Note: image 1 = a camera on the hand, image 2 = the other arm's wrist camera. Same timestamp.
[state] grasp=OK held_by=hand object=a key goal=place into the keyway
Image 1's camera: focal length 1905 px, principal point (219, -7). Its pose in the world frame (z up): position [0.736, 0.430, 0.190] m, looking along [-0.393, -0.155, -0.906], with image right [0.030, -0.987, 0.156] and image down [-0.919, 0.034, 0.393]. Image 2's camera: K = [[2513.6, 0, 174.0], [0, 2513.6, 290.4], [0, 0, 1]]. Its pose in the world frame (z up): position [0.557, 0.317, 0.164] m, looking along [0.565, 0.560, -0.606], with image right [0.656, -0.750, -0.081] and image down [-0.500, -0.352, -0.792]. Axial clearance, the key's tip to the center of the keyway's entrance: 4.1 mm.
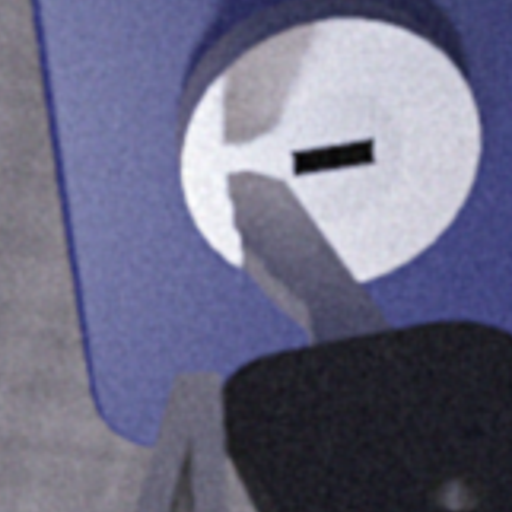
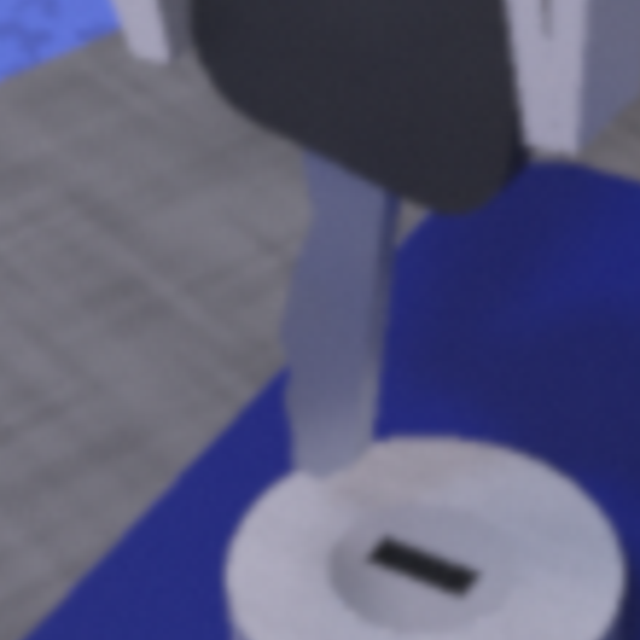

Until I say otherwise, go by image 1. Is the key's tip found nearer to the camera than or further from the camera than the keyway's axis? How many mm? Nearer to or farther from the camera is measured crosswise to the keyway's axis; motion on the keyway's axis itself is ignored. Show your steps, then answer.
Image 1: leading end at (236, 181), keyway at (333, 157)
Image 2: leading end at (315, 464), keyway at (422, 567)
Let g be the gap along the axis, d the offset away from image 1's camera, and s the offset to the right in image 1
s ≈ -8.7 mm
In image 1 it looks -1.5 mm out along the axis: 0.51 g + 0.86 d + 0.04 s = -1.5
In image 2 it looks 7.2 mm out along the axis: 0.72 g - 0.66 d - 0.2 s = 7.2
Solving: g = 4.1 mm, d = -3.8 mm
Final answer: 3.8 mm nearer

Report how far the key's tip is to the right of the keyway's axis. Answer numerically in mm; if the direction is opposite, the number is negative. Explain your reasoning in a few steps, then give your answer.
Leading end at (236, 181), keyway at (333, 157)
Gap along the axis ≈ 4.1 mm
Pushed straight in, it lands at (228, 158)
Its miss has a component of 97.8 px to the left
Scale that way ≈ 11.23 px/mm
Offset = 97.8 / 11.23 = 8.7 mm
Final answer: -8.7

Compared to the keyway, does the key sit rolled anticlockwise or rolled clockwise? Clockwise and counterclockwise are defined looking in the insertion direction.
Clockwise

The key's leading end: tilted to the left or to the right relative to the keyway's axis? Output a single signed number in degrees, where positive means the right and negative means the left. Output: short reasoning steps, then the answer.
Leading end at (236, 181)
30 mm back along its center line: (361, 369)
If it were straight, that would be at (304, 381)
The difference has a component of 57.8 px to the right
At about 13.78 px/mm, that's 57.8 / 13.78 = 4.2 mm
Its back end leans asin(4.2 / 30) = 8° that way, so its leading end points to the left
Final answer: -8
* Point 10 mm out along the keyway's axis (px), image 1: (357, 213)
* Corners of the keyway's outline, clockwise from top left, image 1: (289, 150), (374, 136), (376, 164), (292, 178)
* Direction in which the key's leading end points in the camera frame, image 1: [-0.30, -0.37, 0.88]
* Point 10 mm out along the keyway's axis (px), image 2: (419, 457)
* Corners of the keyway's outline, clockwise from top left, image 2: (384, 535), (483, 573), (462, 599), (363, 561)
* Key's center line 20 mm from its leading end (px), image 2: (338, 249)
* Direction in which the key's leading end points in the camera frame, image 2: [-0.04, 0.74, 0.67]
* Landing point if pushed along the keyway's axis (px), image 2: (318, 508)

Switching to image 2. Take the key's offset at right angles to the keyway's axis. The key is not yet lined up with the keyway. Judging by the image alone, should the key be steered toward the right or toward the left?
Toward the right

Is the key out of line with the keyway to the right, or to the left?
left

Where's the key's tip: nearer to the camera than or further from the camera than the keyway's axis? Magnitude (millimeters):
6.3 mm further

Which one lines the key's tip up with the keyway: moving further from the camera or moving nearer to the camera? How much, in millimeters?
6.3 mm nearer
